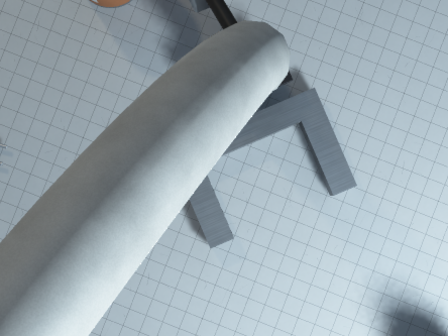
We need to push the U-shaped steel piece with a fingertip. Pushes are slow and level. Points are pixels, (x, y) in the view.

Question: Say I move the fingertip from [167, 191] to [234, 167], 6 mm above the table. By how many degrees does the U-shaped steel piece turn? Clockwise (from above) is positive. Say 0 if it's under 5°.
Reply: 0
